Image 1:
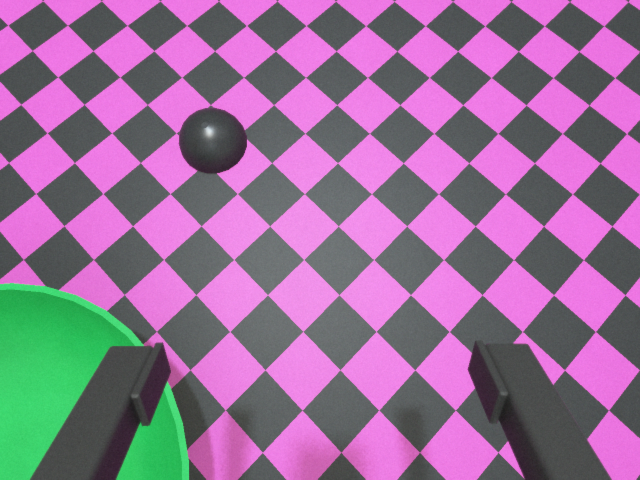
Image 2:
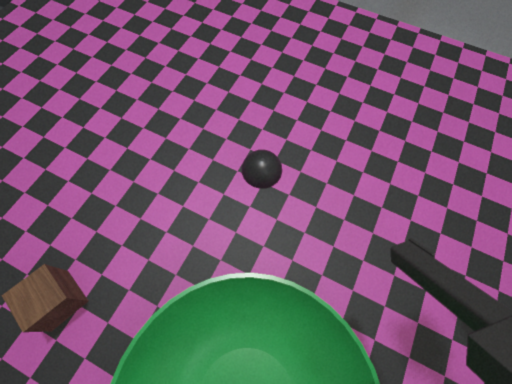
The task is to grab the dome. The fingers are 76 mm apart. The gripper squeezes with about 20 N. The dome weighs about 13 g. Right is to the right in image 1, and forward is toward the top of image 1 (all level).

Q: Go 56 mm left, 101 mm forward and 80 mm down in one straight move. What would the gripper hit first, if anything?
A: Nothing
